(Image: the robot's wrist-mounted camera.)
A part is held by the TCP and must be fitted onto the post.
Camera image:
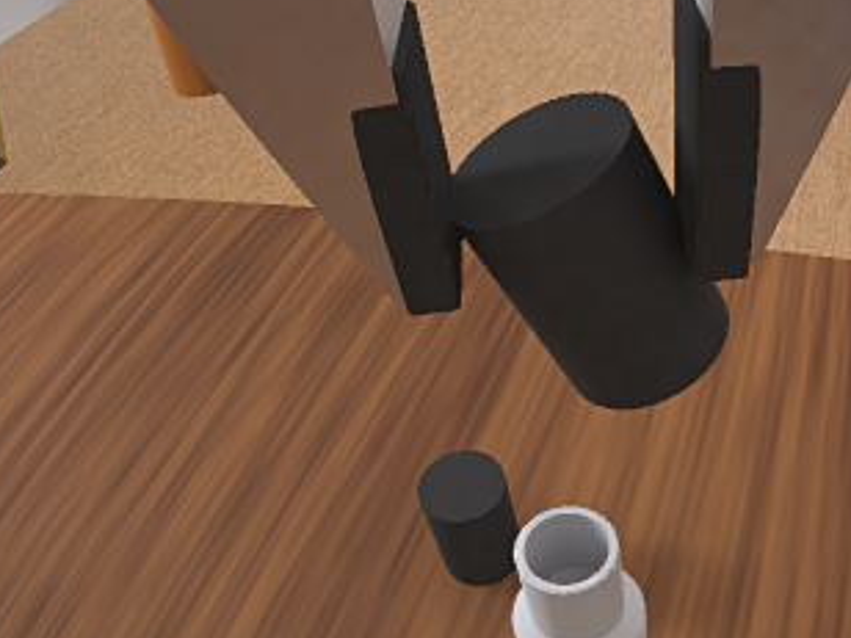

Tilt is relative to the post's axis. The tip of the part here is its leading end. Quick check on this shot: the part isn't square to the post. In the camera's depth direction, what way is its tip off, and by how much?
Away from the camera, 1.8°
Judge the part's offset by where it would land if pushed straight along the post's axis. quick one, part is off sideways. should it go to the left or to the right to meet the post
to the left
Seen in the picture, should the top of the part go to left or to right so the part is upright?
right
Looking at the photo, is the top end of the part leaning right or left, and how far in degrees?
Left, 20.9°
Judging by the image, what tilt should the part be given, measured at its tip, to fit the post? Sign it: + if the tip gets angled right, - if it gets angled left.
-20.9°
